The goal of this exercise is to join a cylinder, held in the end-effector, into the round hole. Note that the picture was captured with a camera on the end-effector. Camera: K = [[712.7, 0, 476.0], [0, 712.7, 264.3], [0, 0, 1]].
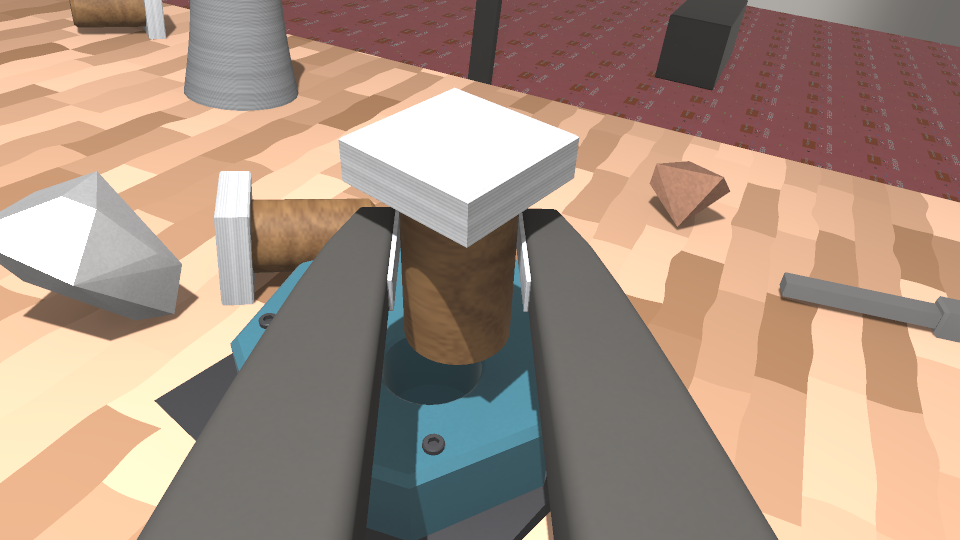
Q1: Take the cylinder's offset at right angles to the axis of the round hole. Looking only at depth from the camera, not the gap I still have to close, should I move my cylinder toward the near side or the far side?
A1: Toward the far side.
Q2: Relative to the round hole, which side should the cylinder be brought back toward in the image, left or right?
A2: Left
